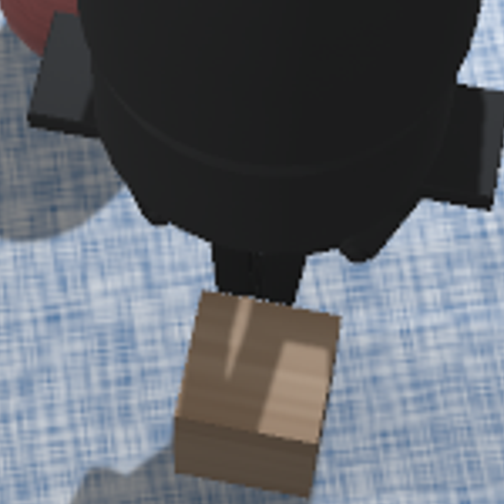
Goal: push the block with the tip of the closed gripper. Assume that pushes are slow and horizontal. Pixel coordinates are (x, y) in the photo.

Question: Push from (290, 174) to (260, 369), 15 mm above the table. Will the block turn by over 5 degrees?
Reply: No.
